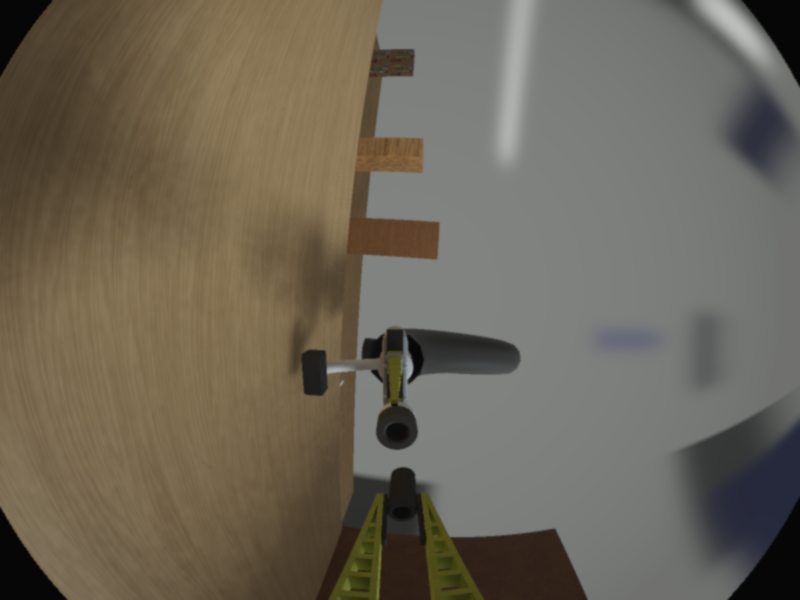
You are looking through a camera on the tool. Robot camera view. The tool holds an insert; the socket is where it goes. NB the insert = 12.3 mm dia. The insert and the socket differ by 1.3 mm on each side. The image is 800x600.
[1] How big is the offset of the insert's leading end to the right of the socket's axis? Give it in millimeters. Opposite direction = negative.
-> 3.0

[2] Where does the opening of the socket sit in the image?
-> (396, 432)

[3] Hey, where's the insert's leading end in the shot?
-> (403, 476)

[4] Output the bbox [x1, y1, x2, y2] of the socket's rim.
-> [385, 423, 408, 442]

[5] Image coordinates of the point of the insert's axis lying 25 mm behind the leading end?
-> (402, 509)

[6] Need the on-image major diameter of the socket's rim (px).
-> 23 px

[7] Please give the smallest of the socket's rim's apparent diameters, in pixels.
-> 19 px

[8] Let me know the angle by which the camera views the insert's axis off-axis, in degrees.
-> 38°

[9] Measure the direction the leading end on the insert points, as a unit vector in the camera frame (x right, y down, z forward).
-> [0.03, -0.01, 1.00]

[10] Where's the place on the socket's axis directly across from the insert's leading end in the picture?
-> (397, 477)

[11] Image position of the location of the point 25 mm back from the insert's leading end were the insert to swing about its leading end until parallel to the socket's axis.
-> (404, 509)

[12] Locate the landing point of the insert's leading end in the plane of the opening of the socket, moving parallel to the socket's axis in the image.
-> (401, 431)
